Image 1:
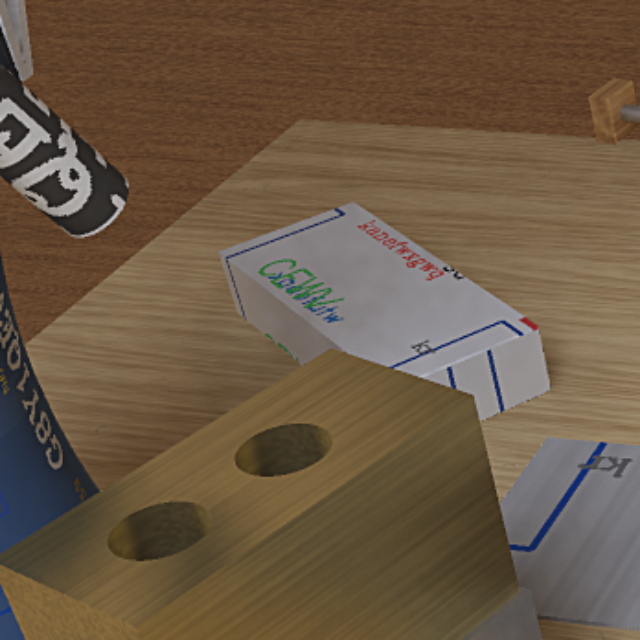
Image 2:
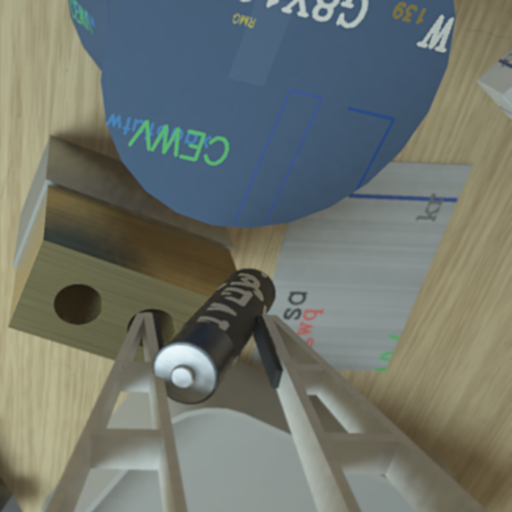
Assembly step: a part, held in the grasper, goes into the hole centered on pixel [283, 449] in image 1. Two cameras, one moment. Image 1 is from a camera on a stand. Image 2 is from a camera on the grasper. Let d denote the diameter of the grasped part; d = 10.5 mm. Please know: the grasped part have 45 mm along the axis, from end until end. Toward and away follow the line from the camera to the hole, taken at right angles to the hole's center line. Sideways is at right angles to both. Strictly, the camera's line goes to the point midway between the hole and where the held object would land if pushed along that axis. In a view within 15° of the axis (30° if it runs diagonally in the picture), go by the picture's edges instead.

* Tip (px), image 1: (97, 206)
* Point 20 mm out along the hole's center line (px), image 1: (240, 313)
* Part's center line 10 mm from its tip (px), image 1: (42, 157)
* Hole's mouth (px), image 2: (151, 328)
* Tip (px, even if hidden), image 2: (249, 292)
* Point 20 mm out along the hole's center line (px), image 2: (158, 377)
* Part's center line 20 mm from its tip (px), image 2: (224, 323)
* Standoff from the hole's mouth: 25.6 mm
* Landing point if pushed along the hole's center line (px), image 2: (227, 234)
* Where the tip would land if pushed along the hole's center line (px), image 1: (157, 374)

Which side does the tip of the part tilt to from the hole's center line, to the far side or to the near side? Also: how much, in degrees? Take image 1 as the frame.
15 degrees to the far side

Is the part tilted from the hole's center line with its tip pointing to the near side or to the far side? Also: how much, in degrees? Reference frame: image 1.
15 degrees to the far side

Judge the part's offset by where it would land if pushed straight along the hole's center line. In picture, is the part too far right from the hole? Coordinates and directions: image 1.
No

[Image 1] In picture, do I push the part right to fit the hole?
Yes

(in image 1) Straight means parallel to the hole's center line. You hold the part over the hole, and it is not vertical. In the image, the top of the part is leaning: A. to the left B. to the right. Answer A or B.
A

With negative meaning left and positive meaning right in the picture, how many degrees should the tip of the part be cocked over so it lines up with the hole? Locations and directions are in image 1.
-25°

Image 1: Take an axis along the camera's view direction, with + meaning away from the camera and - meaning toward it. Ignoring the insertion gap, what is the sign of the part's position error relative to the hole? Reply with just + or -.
+

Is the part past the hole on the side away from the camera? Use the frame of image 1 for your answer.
Yes

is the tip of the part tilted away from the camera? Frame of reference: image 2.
yes
